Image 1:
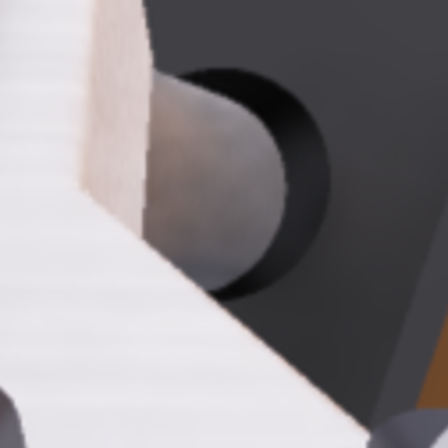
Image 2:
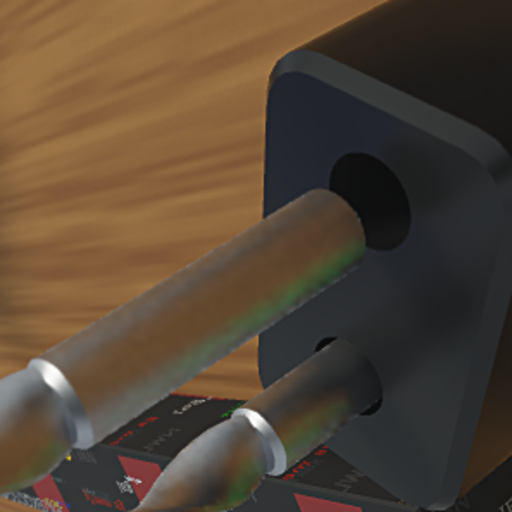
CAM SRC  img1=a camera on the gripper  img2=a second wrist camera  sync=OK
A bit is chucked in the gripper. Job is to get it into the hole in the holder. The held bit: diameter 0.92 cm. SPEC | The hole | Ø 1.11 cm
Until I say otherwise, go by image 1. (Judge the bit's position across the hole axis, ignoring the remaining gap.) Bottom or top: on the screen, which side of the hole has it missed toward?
bottom

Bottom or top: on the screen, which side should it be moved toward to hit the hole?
top
